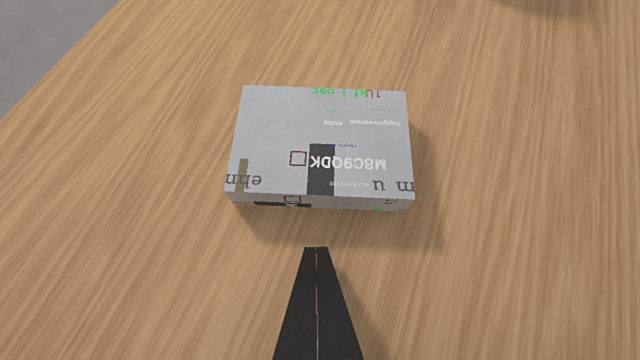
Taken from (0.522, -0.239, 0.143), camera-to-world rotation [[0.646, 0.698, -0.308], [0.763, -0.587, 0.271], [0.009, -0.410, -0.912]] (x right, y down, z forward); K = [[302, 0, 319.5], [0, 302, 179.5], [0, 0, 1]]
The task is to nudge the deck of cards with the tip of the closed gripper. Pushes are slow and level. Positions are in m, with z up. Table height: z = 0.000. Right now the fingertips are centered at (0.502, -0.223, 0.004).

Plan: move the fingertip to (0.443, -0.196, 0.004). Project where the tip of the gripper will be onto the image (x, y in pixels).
(285, 136)

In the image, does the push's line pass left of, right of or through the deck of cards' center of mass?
Left of it

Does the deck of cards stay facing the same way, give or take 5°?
No
